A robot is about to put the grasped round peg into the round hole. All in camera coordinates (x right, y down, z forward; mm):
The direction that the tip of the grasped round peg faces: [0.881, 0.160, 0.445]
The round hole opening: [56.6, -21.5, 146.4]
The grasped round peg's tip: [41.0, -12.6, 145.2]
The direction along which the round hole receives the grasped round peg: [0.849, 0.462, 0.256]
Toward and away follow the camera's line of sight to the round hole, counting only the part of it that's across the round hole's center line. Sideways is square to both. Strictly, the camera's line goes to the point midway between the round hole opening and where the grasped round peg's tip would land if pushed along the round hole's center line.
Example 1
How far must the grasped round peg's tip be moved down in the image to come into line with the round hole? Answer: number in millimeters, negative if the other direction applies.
-14.9

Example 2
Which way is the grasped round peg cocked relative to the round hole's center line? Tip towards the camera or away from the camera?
away

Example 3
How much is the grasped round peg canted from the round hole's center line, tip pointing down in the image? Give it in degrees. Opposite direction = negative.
-12
